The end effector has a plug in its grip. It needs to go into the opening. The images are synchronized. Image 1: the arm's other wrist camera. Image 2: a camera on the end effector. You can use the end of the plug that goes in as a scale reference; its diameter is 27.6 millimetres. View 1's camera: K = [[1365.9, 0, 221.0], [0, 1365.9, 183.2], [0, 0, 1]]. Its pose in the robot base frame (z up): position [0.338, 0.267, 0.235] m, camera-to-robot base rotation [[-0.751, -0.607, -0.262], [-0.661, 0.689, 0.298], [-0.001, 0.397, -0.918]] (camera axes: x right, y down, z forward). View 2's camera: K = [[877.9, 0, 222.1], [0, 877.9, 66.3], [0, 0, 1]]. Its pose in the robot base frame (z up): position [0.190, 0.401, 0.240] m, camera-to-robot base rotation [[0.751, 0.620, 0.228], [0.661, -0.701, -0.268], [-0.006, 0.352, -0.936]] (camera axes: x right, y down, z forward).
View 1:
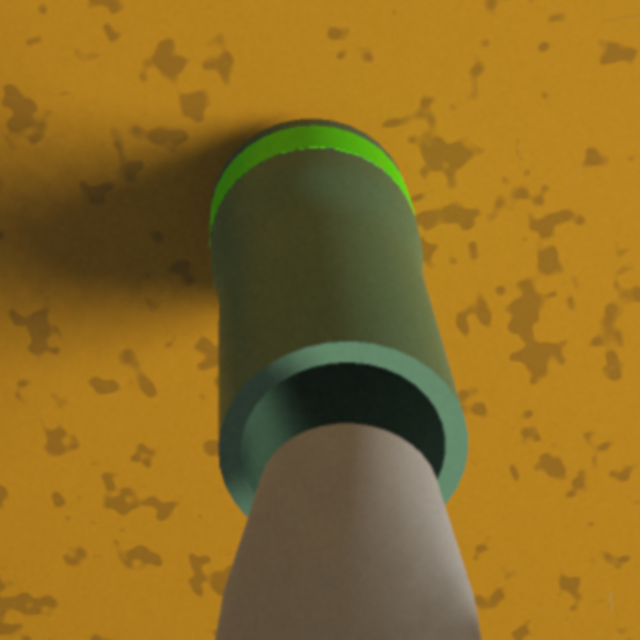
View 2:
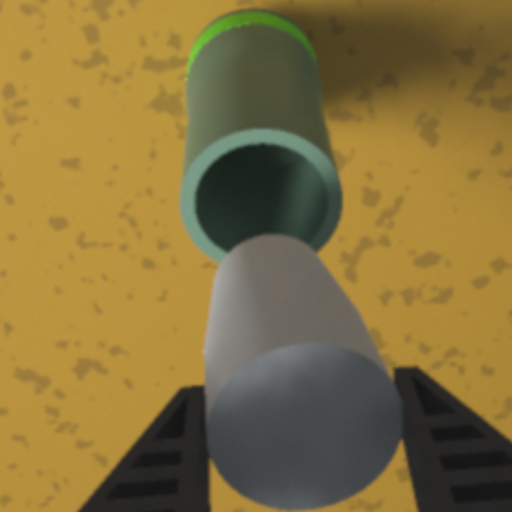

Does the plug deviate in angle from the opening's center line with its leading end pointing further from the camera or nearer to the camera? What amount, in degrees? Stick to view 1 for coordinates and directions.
3 deg nearer

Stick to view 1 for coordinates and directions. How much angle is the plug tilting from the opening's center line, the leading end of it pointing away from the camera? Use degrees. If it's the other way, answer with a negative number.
-3
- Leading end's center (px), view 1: (348, 496)
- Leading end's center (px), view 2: (270, 285)

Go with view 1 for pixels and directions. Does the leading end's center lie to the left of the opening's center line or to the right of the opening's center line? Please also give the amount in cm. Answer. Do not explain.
0.0 cm
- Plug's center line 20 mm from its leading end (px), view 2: (285, 348)
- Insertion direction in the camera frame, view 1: [0.00, -0.40, 0.92]
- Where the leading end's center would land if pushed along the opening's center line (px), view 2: (266, 232)

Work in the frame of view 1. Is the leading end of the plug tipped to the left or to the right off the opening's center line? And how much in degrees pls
5 deg right

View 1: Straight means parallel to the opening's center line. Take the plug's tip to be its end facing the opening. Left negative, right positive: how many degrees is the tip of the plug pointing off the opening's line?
5°
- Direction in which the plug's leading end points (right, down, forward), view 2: [-0.08, -0.29, 0.96]
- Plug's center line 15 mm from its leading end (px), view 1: (348, 584)
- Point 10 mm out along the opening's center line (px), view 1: (349, 495)
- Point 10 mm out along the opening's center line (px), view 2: (263, 228)

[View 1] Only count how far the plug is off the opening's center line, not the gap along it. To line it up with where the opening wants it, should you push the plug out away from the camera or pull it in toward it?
Push out

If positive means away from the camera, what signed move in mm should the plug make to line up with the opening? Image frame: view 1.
+7 mm
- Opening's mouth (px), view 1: (343, 450)
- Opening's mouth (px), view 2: (261, 203)
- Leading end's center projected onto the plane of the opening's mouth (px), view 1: (336, 408)

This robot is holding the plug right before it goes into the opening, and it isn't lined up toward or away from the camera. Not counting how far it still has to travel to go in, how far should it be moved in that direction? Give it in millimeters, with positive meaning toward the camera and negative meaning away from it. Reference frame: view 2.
+7 mm

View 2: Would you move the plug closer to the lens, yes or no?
Yes
